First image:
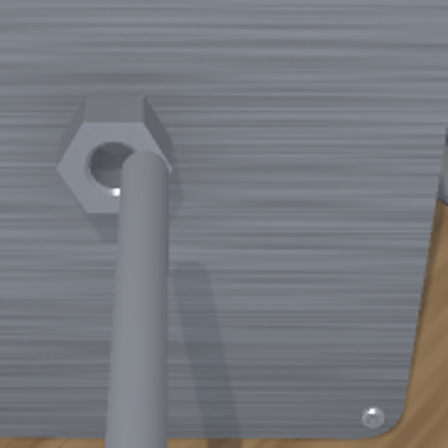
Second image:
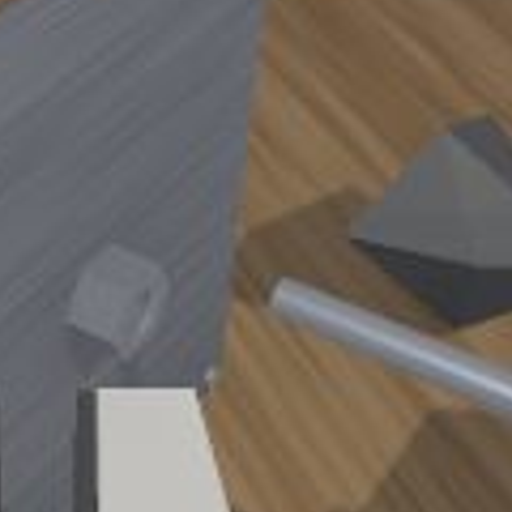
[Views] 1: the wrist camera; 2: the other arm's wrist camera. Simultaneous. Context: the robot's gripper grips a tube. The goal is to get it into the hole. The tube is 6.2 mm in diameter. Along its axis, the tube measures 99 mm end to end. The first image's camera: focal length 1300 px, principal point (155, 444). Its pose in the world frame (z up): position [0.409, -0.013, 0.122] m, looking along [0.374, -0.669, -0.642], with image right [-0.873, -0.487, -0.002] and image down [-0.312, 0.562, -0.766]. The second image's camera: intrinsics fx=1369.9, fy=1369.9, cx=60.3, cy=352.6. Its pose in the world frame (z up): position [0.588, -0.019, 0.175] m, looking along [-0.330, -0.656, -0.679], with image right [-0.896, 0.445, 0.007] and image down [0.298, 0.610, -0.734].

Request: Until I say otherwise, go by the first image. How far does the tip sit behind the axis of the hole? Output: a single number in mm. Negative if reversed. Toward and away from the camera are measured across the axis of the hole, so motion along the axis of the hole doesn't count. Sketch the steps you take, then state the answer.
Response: The first image: tip at (145, 172), hole at (114, 168)
The second image: tip at (278, 295), hole at (141, 313)
Let g be the gap along the axis, d the offset away from the first image's camera, and s the offset to the right in the first image
s ≈ 4.4 mm
In the first image it looks 0.1 mm out along the axis: 0.47 g + 0.88 d - 0.02 s = 0.1
In the second image it looks 18.0 mm out along the axis: 0.93 g + 0.25 d + 0.28 s = 18.0
Solving: g = 21.0 mm, d = -11.0 mm
Answer: -11.0
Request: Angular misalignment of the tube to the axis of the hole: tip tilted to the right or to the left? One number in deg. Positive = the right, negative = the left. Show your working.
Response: Tip at (145, 172)
50 mm back along its center line: (137, 405)
If it were straight, that would be at (137, 405)
The difference has a component of 0.0 px to the right
At about 9.68 px/mm, that's 0.0 / 9.68 = 0.0 mm
Its tail end leans asin(0.0 / 50) = 0° that way
Answer: 0
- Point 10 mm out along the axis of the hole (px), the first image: (111, 201)
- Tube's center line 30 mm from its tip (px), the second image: (462, 373)
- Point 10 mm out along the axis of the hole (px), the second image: (194, 337)
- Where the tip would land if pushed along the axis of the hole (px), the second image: (161, 246)
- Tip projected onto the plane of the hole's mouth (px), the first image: (147, 101)
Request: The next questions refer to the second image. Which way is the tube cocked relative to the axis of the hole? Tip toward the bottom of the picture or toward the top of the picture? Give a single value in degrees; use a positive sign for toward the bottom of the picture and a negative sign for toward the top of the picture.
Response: 0
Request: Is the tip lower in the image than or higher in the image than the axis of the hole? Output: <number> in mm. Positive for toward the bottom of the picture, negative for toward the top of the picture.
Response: -11.3
